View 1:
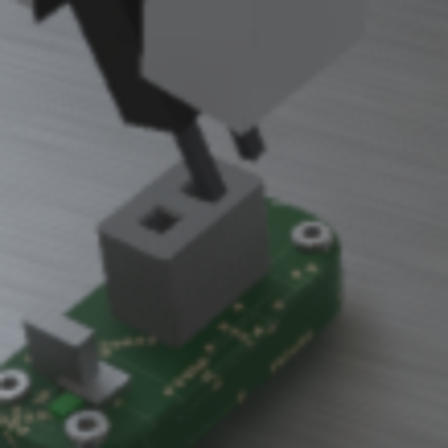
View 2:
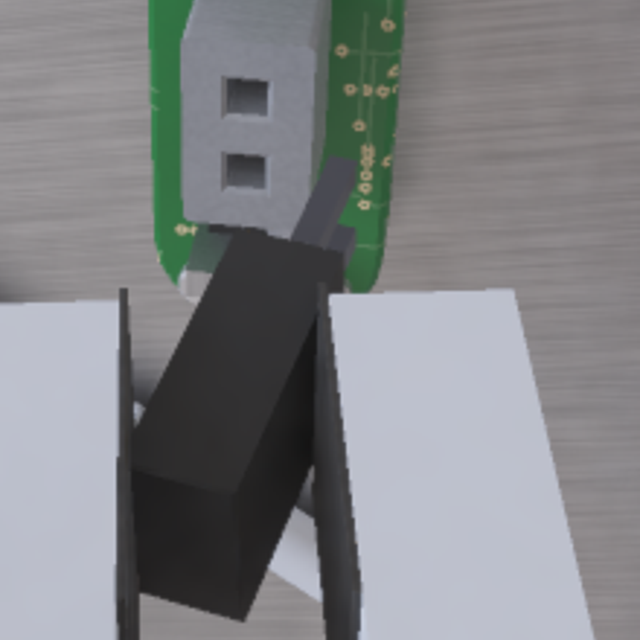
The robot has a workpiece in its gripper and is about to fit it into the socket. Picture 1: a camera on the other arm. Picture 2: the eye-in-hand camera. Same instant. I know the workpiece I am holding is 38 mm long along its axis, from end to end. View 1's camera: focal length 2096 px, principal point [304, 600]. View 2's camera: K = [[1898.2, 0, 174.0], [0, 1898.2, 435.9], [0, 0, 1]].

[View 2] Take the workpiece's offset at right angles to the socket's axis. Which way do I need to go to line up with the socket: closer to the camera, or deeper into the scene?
Deeper into the scene.
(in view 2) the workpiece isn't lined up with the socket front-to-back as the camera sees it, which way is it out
forward, toward the camera
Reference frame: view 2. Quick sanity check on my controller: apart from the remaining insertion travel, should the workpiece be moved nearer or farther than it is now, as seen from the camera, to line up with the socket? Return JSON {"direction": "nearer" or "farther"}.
{"direction": "farther"}
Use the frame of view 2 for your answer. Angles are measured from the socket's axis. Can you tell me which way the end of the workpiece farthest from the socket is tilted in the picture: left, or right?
Left
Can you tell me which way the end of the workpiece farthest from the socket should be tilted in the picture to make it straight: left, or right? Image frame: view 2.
Right
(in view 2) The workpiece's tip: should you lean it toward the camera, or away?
away
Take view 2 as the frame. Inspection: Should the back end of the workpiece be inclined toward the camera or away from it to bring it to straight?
The back end should be inclined 10.5° toward the camera.
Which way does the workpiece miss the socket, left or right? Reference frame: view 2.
right
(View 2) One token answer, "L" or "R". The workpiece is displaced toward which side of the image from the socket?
R
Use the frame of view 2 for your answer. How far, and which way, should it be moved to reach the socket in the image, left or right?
10 mm left
